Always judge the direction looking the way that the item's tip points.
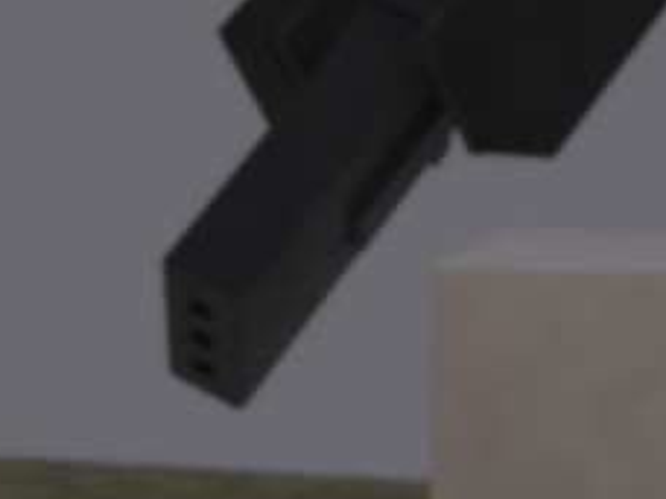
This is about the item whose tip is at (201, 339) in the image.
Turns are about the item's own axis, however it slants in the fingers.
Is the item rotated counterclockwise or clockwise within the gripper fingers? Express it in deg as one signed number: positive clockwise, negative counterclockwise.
-30
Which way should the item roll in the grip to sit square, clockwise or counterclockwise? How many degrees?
clockwise, 30 degrees
